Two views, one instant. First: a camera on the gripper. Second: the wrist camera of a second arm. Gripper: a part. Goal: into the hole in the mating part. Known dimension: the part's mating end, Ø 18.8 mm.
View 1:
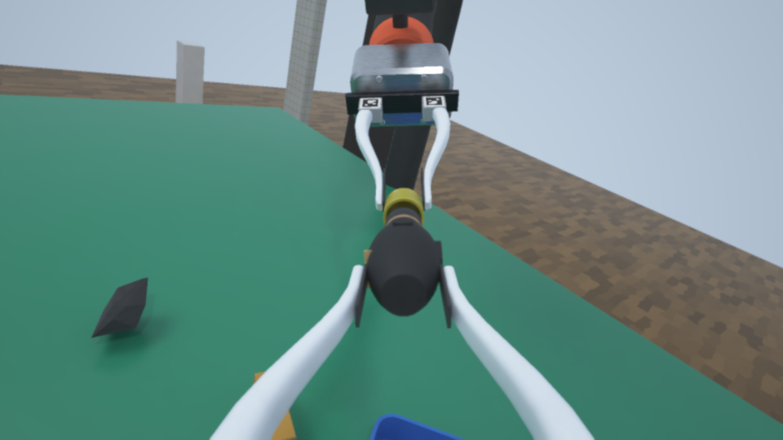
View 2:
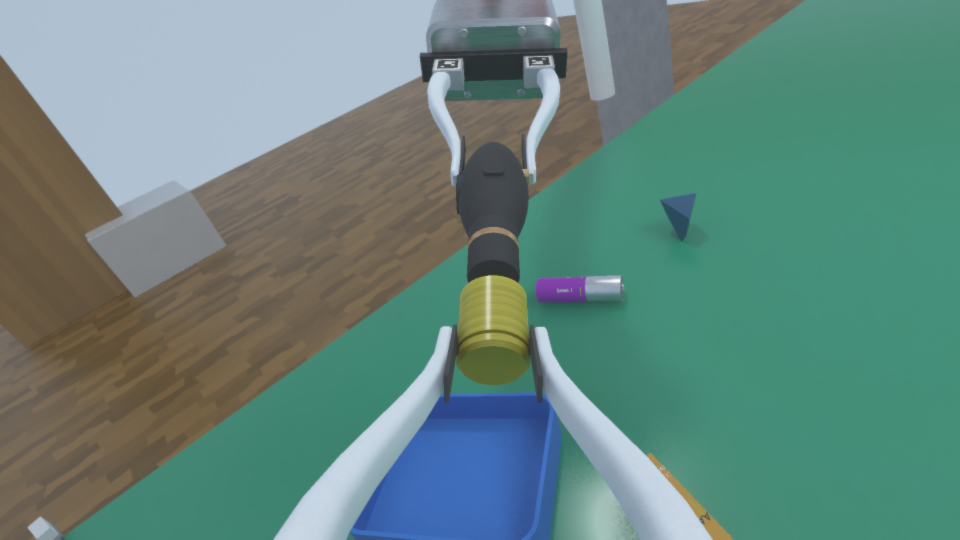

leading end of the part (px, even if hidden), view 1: [403, 224]
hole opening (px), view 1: [403, 218]
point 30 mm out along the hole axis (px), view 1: [403, 236]
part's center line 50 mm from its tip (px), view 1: [403, 261]
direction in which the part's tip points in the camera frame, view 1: [0.02, -0.28, 0.96]
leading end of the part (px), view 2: [493, 278]
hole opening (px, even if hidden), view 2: [493, 299]
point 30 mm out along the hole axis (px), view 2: [493, 240]
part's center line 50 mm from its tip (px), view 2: [493, 194]
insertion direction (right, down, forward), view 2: [-0.01, 0.69, -0.72]
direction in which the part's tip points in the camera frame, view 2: [-0.01, 0.69, -0.72]
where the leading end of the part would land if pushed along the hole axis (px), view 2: [493, 299]
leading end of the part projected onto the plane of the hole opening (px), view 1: [403, 219]
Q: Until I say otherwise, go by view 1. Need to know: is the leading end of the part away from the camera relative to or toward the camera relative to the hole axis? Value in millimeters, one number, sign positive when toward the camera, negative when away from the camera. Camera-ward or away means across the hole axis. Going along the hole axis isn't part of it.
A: 0
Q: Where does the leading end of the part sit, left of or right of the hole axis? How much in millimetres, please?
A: 0 mm
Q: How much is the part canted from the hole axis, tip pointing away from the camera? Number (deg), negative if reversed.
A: 0.1
